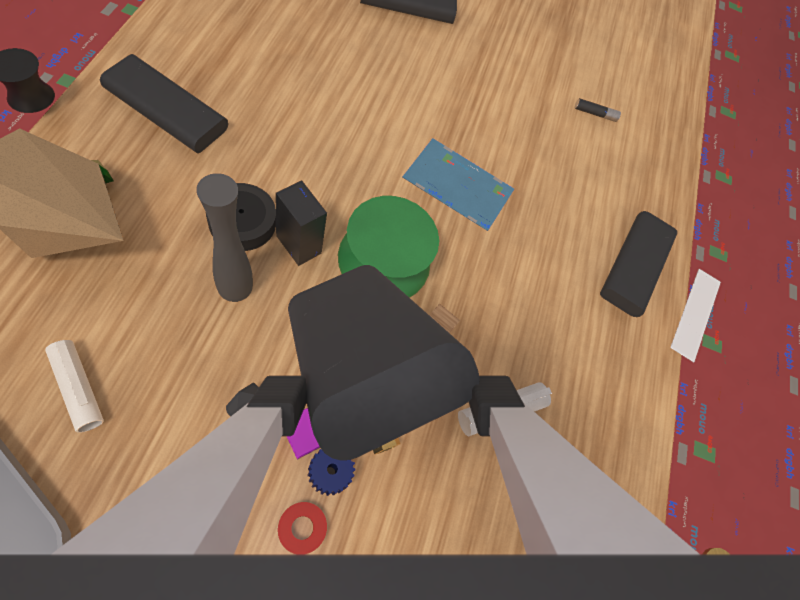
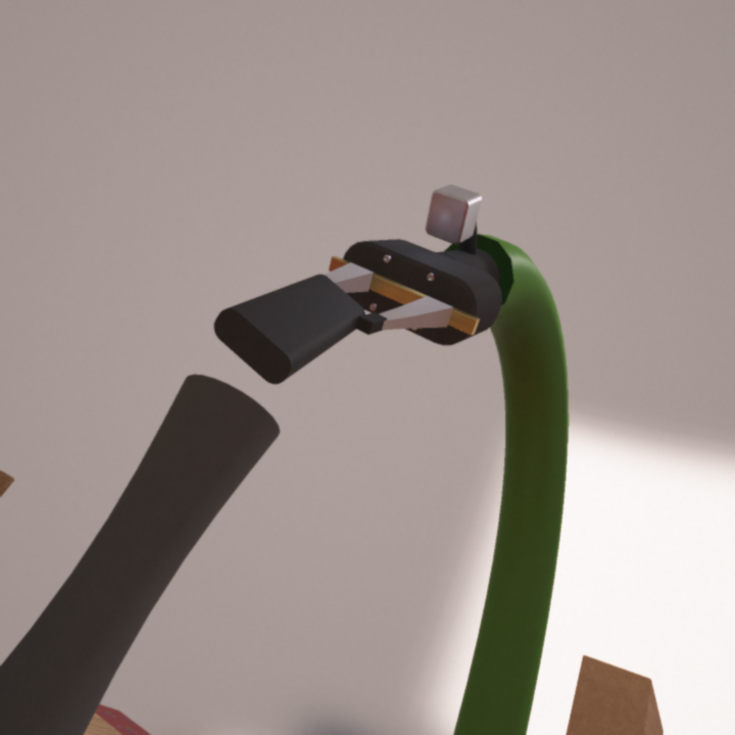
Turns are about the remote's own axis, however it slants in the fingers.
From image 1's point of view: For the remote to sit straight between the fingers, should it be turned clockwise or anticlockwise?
Clockwise
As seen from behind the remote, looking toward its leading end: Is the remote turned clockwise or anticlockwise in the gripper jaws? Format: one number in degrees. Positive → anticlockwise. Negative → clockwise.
21
